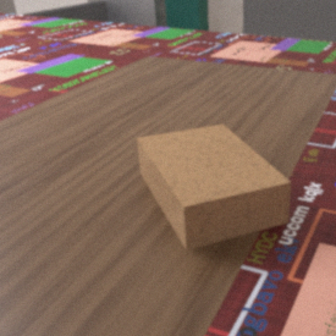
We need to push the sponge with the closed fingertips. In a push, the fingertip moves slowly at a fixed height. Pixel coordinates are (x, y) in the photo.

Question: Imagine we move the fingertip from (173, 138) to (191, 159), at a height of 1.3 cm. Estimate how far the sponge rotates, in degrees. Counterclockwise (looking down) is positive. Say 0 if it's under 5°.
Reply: 0
